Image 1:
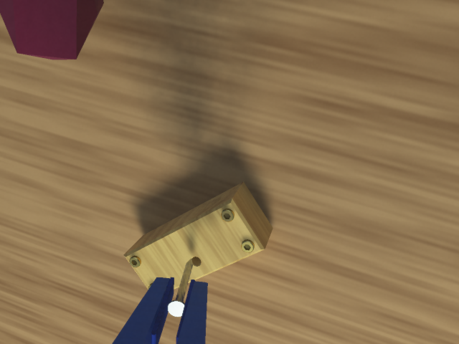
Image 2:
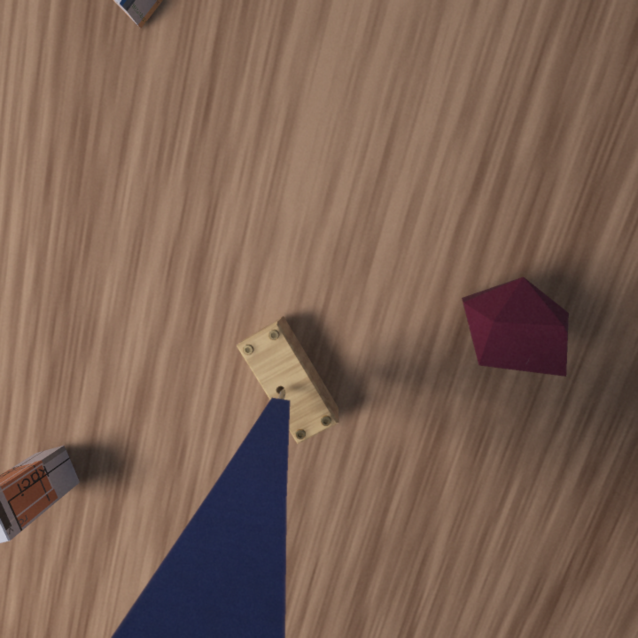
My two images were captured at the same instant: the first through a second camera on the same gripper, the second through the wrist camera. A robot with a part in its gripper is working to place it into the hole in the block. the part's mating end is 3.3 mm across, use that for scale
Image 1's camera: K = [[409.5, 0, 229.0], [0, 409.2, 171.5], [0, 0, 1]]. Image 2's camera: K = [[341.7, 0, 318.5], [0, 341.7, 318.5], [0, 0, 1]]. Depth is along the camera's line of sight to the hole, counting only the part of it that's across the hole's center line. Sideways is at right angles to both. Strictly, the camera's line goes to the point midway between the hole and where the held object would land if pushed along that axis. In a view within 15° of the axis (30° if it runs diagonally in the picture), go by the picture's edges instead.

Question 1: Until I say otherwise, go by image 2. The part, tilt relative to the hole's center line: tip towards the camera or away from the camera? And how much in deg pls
11.2° towards

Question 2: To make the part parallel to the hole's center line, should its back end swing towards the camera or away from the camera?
Towards

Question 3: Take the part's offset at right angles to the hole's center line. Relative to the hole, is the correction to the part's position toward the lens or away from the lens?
Away from the lens
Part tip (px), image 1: (191, 258)
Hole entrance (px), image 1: (196, 261)
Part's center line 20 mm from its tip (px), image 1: (184, 283)
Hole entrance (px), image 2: (280, 390)
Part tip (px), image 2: (284, 388)
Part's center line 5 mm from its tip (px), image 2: (282, 393)
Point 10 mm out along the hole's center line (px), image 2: (277, 396)
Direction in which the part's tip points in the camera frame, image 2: [0.07, -0.35, 0.94]
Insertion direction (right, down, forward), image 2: [0.05, -0.15, 0.99]
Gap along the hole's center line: 1.6 mm
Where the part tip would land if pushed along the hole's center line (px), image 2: (284, 387)
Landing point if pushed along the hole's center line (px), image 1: (192, 257)
